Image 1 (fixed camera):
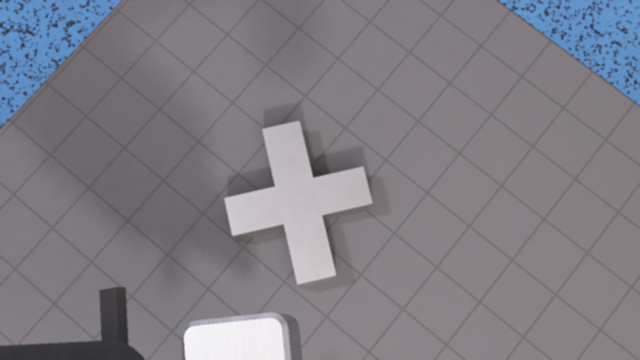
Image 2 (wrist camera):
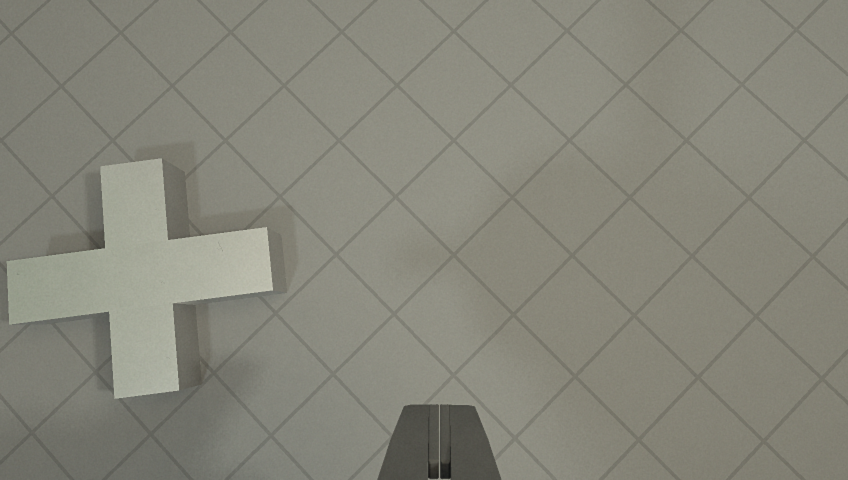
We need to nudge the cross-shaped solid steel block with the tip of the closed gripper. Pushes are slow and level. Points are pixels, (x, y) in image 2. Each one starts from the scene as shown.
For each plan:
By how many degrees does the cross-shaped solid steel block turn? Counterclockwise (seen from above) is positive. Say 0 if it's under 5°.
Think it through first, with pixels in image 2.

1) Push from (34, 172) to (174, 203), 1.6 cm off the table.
Center of mass: (152, 277)
Looking along the push, its line passes 2.8 cm left of the center of mass.
Pushing on the left turns it clockwise.
Answer: -34

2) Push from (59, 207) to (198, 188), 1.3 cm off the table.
Center of mass: (152, 277)
Looking along the push, its line passes 3.0 cm left of the center of mass.
Pushing on the left turns it clockwise.
Answer: -43

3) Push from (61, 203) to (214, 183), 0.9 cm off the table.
Center of mass: (152, 277)
Looking along the push, its line passes 3.2 cm left of the center of mass.
Pushing on the left turns it clockwise.
Answer: -46

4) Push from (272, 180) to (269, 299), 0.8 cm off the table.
Center of mass: (152, 277)
Looking along the push, its line passes 4.3 cm left of the center of mass.
Pushing on the left turns it clockwise.
Answer: -36

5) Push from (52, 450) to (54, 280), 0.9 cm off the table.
Center of mass: (152, 277)
Looking along the push, its line passes 3.6 cm left of the center of mass.
Pushing on the left turns it clockwise.
Answer: -16
